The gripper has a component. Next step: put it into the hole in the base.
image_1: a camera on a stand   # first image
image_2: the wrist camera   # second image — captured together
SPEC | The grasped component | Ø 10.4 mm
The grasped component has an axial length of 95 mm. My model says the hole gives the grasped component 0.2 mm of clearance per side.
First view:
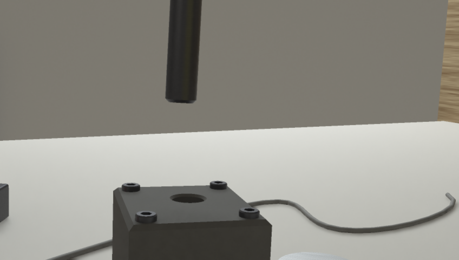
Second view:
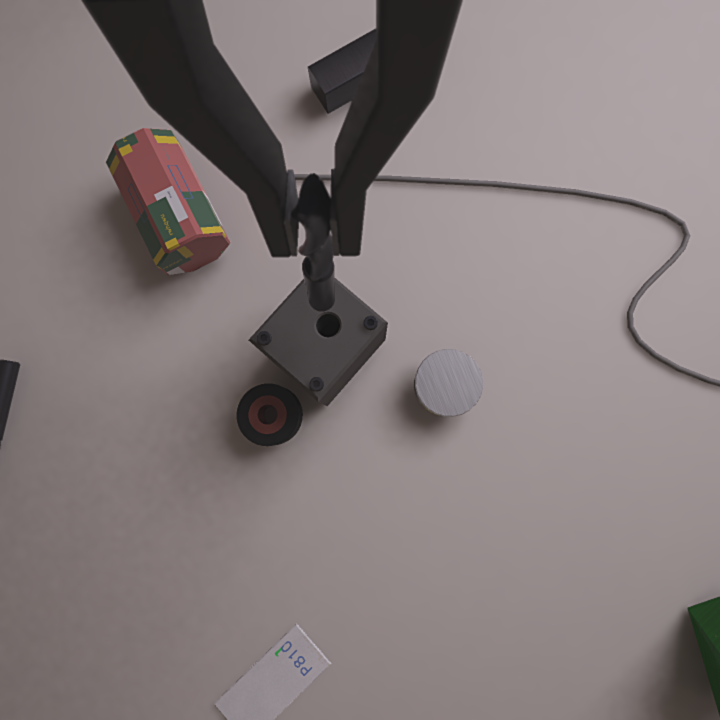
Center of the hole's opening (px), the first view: [188, 198]
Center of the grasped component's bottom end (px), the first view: [180, 102]
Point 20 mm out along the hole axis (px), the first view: [190, 138]
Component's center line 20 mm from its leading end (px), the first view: [183, 41]
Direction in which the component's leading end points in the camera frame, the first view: [-0.06, 1.00, 0.08]
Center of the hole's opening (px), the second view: [327, 325]
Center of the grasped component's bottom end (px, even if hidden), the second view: [321, 299]
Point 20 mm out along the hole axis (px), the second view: [323, 316]
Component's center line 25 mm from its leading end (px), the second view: [319, 281]
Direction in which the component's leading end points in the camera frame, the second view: [-0.04, 0.15, 0.99]
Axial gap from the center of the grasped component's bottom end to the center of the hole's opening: 31.5 mm
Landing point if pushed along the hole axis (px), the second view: [328, 315]
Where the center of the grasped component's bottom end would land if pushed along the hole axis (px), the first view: [177, 195]
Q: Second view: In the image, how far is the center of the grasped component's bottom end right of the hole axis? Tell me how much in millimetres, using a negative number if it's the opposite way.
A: 0.1
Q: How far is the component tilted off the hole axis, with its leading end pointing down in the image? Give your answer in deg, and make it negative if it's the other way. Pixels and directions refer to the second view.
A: 1
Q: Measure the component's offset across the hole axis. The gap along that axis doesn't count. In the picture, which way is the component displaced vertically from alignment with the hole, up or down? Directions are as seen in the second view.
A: Up
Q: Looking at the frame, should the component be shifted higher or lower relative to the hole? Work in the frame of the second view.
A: Lower
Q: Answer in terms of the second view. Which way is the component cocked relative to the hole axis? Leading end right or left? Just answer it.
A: Left
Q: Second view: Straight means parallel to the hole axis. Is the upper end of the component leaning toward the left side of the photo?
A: No
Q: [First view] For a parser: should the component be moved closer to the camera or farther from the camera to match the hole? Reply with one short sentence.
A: It should be moved closer to the camera.
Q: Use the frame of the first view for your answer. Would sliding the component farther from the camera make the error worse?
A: Yes
